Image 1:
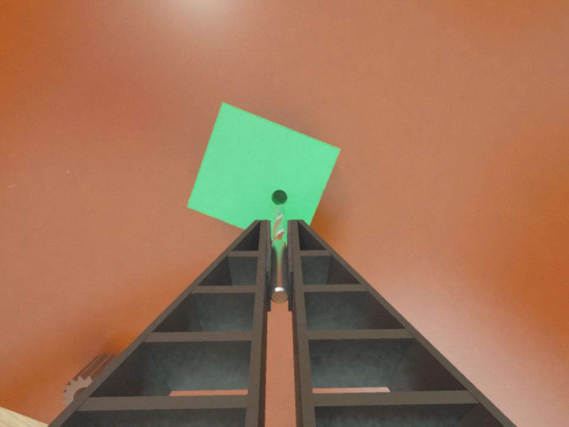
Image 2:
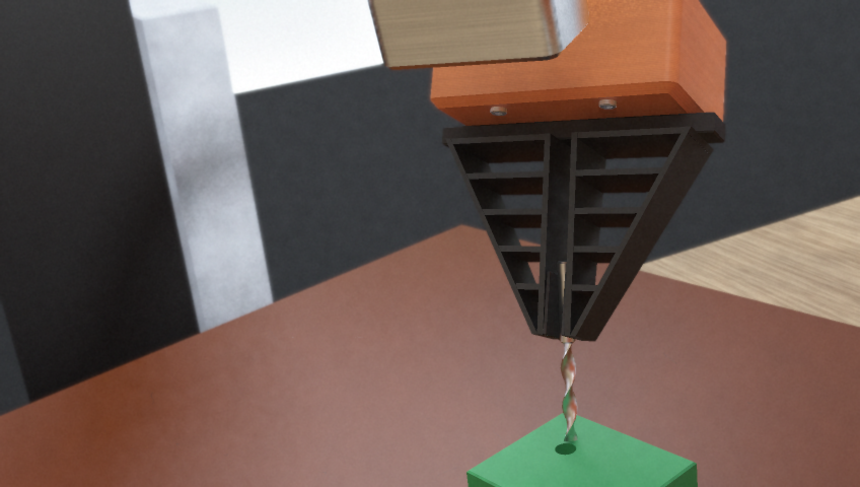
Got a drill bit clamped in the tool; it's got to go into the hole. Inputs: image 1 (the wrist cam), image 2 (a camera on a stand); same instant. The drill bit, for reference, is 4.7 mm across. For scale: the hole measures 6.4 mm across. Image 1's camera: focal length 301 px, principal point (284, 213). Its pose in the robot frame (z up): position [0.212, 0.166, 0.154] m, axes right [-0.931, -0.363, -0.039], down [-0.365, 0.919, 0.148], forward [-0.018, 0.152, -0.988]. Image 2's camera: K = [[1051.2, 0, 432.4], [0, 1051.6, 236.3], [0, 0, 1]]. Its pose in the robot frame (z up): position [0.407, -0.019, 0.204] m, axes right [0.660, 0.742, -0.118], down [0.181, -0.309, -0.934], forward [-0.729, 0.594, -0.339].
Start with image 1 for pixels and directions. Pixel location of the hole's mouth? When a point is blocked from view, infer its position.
(279, 197)
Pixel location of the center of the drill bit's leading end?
(278, 208)
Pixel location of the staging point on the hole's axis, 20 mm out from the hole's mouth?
(276, 203)
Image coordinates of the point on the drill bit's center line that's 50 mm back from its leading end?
(279, 284)
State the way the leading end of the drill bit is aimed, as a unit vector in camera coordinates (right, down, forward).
[-0.02, -0.40, 0.92]
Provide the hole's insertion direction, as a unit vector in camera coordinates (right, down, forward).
[0.04, -0.15, 0.99]
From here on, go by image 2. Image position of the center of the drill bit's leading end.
(570, 440)
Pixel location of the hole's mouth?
(565, 448)
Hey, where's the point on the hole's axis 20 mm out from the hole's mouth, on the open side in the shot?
(560, 390)
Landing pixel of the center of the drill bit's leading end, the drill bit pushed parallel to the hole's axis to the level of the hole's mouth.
(571, 441)
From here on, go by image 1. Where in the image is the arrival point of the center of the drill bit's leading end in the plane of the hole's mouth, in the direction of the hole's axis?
(279, 208)
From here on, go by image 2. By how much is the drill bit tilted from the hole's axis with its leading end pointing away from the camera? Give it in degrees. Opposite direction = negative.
-15.3
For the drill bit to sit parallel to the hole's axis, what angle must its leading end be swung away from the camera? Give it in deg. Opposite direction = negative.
15.3
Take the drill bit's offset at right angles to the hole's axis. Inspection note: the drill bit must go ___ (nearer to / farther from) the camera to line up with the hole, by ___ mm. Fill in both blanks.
Nearer to, 3.8 mm
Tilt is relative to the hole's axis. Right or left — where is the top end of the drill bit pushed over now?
It is pushed over to the right.
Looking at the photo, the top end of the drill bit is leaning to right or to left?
right
